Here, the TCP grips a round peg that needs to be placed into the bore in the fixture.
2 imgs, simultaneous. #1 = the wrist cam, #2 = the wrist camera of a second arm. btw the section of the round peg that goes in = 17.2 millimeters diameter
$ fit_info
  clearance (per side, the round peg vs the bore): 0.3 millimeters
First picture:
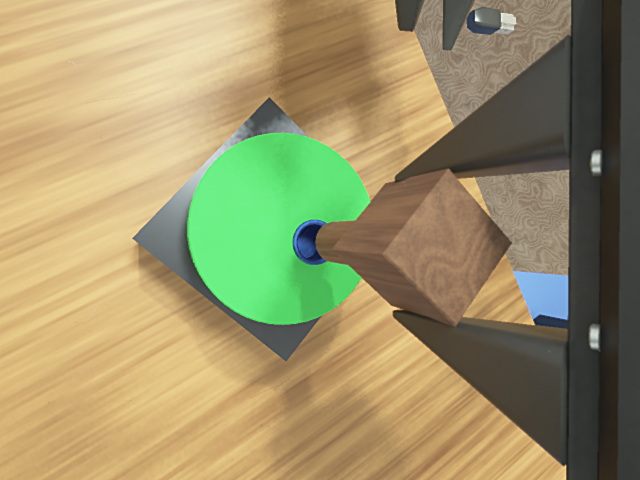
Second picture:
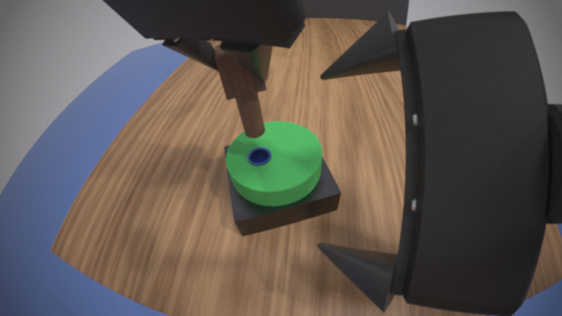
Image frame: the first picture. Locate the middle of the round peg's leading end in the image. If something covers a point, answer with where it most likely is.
(333, 242)
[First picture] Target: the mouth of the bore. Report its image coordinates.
(315, 242)
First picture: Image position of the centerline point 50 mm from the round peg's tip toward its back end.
(396, 245)
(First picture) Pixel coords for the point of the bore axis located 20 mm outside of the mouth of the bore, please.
(330, 242)
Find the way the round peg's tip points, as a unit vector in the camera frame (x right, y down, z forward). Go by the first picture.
[-0.36, -0.02, 0.93]
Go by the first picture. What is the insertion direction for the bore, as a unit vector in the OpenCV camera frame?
[-0.34, 0.00, 0.94]
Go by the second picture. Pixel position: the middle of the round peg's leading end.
(255, 132)
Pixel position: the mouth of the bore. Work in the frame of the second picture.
(259, 155)
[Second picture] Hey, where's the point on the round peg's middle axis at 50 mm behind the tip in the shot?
(242, 80)
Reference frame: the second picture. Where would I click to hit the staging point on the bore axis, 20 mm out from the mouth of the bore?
(255, 139)
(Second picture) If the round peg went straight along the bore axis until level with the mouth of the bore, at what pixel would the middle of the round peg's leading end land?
(260, 154)
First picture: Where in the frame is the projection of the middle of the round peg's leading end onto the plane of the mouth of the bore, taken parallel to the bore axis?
(313, 242)
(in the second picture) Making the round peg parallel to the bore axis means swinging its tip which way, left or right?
Left
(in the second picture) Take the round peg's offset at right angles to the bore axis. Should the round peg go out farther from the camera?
No
